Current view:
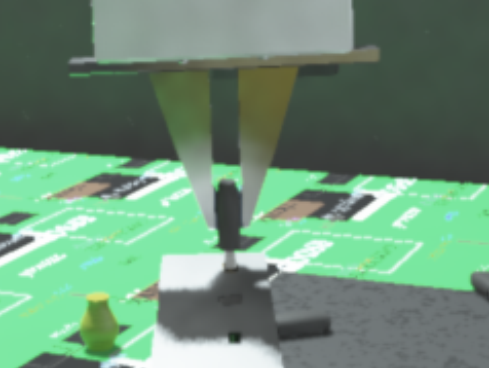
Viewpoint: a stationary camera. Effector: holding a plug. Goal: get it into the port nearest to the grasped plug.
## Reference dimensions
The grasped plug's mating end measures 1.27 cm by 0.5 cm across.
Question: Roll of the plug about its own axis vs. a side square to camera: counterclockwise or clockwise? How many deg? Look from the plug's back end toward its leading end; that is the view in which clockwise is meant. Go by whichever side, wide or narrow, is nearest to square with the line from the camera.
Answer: Hard to tell from this view: somewhere between 4.0° clockwise and 30.0° counterclockwise. I'd look again from closer, or from another side.
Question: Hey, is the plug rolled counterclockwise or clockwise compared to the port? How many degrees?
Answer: Hard to tell from this view: somewhere between 15.0° clockwise and 19.0° counterclockwise. I'd look again from closer, or from another side.
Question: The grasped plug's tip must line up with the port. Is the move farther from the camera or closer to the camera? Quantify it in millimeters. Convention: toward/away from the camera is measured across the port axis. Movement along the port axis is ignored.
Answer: Hard to tell from this view: probably between 4.0 mm closer and 9.0 mm farther. A closer look or another angle would help.
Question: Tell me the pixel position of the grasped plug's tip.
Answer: [230, 264]
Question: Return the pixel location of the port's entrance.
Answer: [230, 266]
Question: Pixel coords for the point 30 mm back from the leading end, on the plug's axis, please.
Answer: [227, 198]
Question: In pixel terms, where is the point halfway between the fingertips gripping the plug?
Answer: [228, 227]
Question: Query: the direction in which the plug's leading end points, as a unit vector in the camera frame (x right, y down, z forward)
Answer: [0.05, 0.97, 0.22]
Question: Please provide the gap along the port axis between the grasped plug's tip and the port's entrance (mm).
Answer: 1.5 mm
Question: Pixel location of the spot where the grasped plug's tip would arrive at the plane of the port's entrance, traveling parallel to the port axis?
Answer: [230, 267]
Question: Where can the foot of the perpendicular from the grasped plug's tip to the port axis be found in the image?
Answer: [230, 263]
